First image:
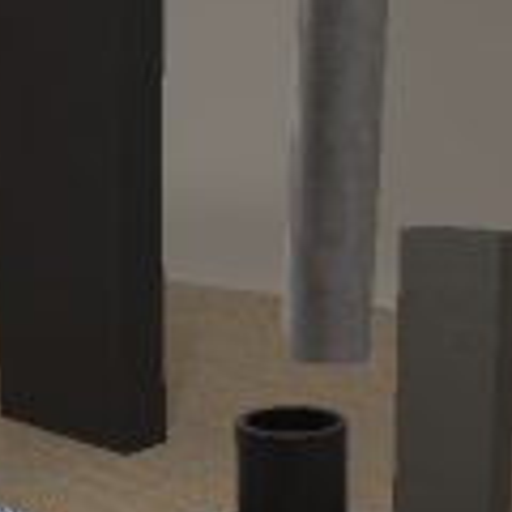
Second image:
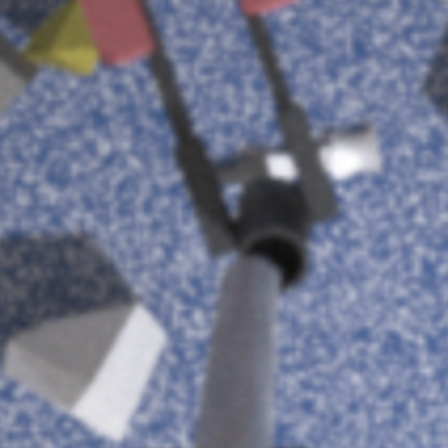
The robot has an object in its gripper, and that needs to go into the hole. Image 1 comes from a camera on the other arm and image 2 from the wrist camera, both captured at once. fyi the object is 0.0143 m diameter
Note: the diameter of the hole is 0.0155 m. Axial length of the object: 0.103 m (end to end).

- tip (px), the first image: [325, 355]
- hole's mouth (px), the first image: [291, 420]
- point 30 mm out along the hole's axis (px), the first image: [291, 238]
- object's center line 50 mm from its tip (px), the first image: [340, 40]
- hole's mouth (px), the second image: [273, 262]
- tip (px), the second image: [249, 282]
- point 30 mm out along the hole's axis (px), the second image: [275, 319]
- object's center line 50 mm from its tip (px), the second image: [237, 401]
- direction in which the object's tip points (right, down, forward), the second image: [0.03, -0.39, 0.92]
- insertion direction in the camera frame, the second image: [0.00, -0.36, 0.93]
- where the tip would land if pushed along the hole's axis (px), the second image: [250, 262]
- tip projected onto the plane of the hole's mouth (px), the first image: [325, 423]
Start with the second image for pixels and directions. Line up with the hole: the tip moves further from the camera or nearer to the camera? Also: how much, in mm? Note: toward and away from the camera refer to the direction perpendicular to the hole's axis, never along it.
nearer, 0.1 mm
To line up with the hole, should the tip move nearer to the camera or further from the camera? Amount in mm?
nearer, 0.1 mm
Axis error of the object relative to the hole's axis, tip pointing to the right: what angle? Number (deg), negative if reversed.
+2
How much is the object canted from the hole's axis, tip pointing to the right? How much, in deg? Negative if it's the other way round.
+2
